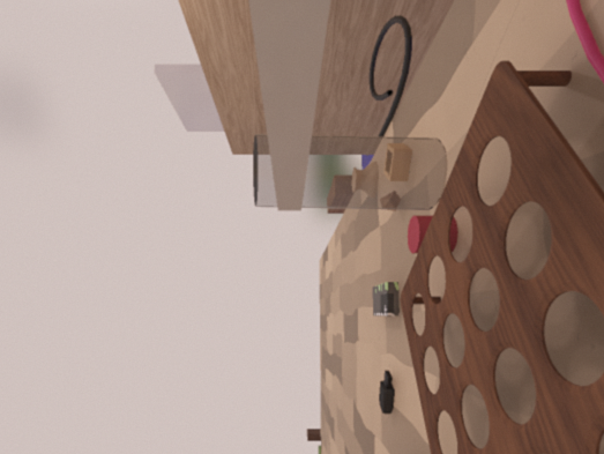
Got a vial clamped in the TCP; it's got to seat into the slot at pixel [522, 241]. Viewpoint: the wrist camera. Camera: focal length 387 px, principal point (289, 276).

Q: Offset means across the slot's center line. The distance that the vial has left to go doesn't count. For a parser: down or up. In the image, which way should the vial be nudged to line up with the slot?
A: down
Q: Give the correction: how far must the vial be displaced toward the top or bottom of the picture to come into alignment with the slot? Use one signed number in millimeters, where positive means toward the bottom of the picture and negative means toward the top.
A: +19 mm
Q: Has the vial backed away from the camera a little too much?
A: No
